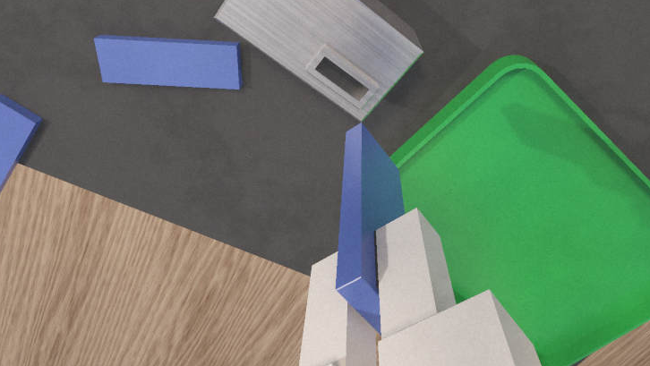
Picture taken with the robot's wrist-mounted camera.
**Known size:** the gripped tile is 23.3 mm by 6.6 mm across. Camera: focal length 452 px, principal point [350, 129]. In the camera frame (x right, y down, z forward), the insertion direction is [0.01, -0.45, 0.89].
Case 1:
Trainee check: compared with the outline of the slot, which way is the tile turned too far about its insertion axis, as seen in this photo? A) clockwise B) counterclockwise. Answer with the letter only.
A
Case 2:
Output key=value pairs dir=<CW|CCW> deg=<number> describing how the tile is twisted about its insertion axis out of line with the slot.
dir=CW deg=16.2
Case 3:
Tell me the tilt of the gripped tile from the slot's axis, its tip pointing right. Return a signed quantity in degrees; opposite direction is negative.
0.5
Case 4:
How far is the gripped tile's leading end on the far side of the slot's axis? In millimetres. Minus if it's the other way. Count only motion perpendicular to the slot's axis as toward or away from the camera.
11
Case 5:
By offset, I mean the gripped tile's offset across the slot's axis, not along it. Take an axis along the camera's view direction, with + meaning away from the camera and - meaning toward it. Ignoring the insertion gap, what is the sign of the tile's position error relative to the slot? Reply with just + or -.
+
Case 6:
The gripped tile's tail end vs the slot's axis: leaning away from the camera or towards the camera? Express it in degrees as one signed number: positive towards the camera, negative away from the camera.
-0.3
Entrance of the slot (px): [342, 79]
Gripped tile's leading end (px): [373, 150]
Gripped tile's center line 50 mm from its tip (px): [377, 248]
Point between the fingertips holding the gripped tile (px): [374, 250]
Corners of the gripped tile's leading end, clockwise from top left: [346, 131], [361, 121], [398, 169], [383, 178]
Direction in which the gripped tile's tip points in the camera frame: [0.02, -0.46, 0.89]
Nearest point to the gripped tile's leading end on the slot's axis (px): [338, 123]
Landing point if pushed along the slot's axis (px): [370, 102]
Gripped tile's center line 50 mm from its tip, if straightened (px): [379, 247]
